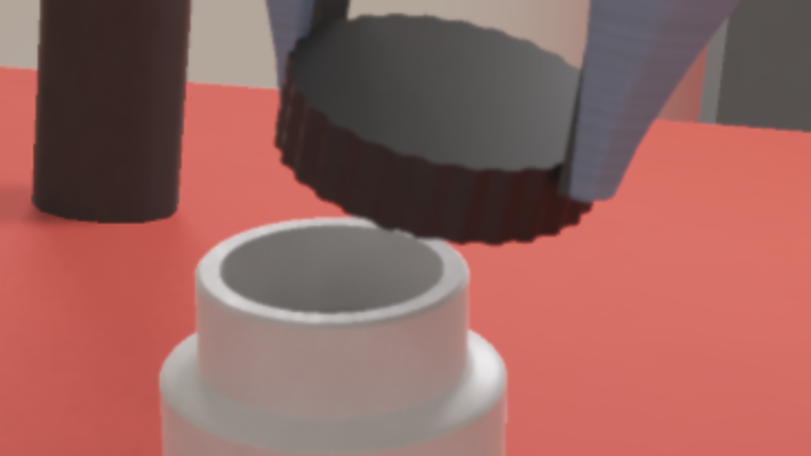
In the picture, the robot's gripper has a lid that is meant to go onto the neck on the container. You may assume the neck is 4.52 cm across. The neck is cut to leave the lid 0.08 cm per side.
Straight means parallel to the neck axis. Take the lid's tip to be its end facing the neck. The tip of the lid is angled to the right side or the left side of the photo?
It is angled to the left side.

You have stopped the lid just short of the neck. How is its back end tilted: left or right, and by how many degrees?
Right, 10°

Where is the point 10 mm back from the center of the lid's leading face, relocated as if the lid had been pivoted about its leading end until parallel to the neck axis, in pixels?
(435, 100)

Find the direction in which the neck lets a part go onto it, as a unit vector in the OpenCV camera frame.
[0.01, 0.90, 0.43]

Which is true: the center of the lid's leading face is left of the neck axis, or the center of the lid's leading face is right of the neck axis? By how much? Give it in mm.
17 mm right

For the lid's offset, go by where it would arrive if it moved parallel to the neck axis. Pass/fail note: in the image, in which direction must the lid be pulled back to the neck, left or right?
Left

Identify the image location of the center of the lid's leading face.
(435, 161)

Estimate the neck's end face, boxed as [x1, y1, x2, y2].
[200, 218, 463, 321]

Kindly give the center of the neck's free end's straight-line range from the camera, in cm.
40.4 cm

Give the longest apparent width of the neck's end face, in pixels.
263

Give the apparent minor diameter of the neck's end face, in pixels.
104

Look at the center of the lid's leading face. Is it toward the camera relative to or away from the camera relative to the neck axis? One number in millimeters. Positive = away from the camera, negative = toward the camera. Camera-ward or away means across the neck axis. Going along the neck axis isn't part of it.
-12

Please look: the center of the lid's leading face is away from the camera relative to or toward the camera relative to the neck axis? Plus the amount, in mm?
12 mm toward

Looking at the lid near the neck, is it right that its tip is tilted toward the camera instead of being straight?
No

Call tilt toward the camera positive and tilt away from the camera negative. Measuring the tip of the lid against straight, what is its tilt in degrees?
-7°

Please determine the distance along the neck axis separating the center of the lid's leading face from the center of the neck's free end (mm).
23

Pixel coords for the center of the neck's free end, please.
(331, 267)
